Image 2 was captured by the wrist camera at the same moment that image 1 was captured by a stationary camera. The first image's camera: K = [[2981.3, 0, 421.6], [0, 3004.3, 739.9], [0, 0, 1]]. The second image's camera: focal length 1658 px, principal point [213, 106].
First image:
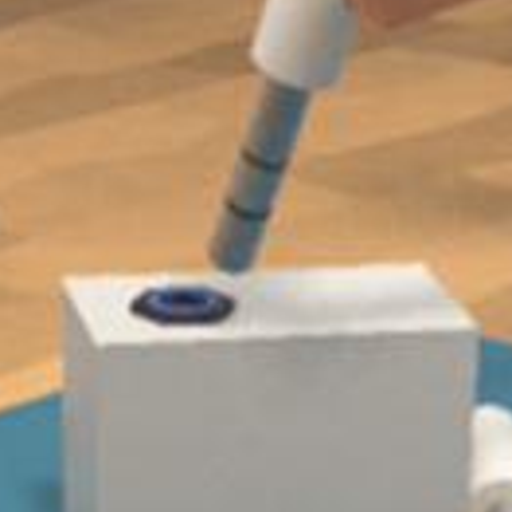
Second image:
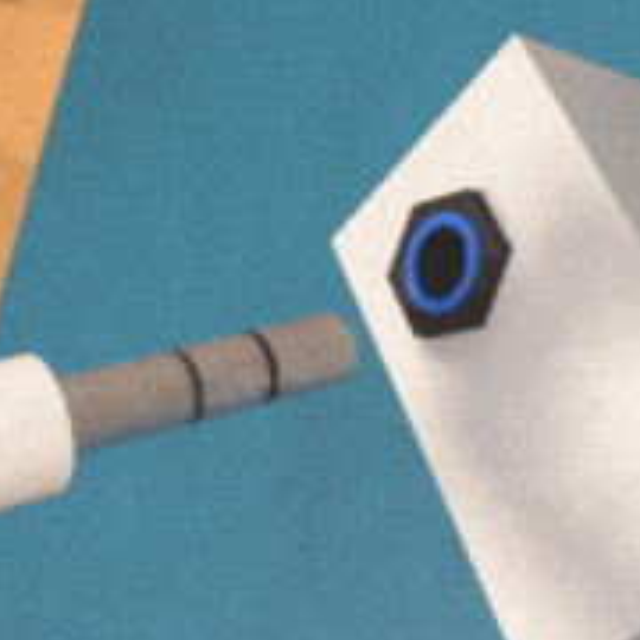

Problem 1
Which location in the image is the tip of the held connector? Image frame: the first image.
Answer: [228, 264]
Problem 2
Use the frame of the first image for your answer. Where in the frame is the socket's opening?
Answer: [183, 300]
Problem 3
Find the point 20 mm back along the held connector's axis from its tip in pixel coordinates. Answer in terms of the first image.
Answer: [272, 133]
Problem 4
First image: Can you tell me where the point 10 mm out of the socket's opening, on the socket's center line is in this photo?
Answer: [183, 225]
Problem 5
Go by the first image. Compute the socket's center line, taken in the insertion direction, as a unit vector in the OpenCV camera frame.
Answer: [-0.04, 0.90, 0.43]
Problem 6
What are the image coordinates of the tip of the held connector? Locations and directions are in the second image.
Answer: [342, 345]
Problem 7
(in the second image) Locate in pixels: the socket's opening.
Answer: [440, 262]
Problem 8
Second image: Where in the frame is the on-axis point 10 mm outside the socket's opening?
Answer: [359, 241]
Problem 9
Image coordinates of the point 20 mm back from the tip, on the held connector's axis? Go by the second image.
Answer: [148, 395]
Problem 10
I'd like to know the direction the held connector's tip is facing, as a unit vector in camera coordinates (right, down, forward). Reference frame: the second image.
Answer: [0.85, -0.14, 0.51]
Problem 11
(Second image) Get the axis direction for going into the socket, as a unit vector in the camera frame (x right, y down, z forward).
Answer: [0.79, 0.24, 0.56]
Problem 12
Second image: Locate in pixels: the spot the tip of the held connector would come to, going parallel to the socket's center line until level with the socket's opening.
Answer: [400, 357]
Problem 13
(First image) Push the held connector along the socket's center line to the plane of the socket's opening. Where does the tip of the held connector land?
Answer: [227, 318]
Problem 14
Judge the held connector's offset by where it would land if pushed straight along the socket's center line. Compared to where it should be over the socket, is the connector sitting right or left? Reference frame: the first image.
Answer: right
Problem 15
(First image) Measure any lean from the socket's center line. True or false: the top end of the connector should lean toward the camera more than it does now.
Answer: False
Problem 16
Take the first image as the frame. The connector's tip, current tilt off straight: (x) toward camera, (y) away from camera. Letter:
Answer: y
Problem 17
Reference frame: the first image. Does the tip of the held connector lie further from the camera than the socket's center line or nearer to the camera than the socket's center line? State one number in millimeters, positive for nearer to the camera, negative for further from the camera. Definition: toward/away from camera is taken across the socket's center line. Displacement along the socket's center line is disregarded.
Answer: +7.6
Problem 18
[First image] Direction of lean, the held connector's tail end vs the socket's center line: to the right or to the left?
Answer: Right
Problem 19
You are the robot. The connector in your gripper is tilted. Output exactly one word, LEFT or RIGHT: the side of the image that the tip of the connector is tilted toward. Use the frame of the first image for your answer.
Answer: LEFT
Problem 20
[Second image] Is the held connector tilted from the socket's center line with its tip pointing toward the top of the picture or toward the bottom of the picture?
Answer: Up
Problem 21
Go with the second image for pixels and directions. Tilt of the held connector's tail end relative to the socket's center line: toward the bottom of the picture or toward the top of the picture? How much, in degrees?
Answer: 22 deg down
